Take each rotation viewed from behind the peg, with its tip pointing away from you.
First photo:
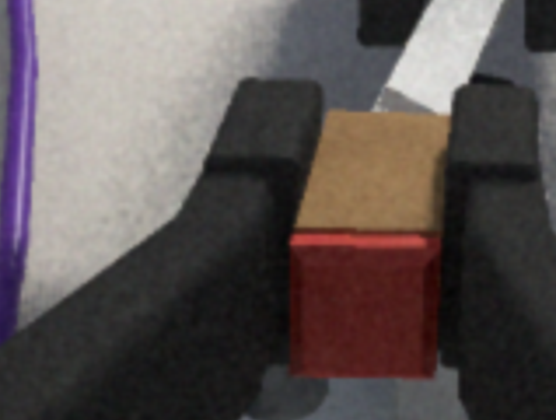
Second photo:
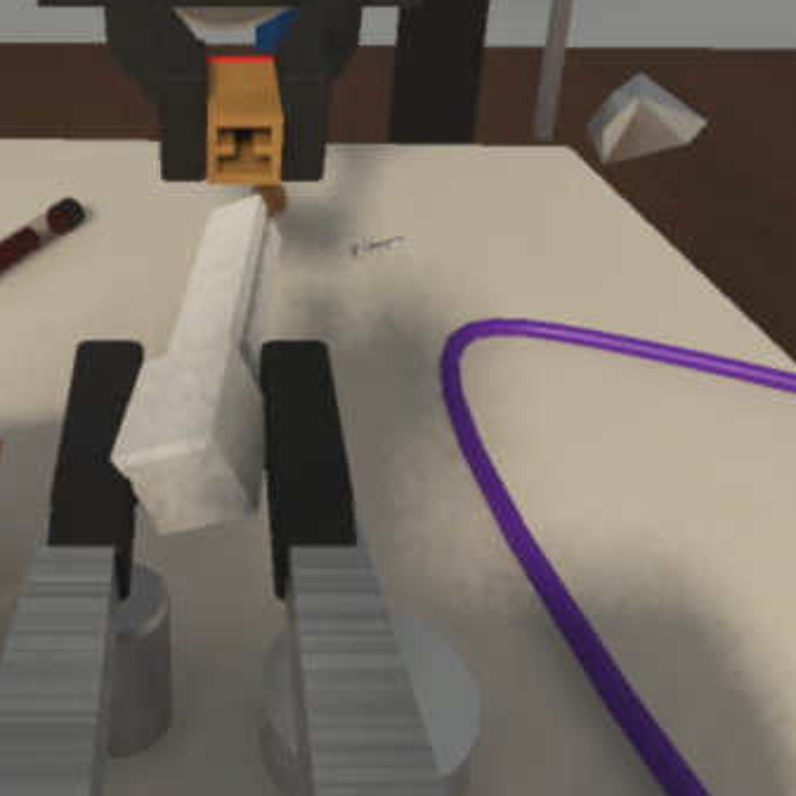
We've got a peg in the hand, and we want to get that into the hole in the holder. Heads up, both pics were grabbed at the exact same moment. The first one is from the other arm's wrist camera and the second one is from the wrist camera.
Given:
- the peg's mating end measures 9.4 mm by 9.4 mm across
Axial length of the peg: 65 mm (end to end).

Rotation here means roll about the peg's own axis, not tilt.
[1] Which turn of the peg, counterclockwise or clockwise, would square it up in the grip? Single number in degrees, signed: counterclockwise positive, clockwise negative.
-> -26
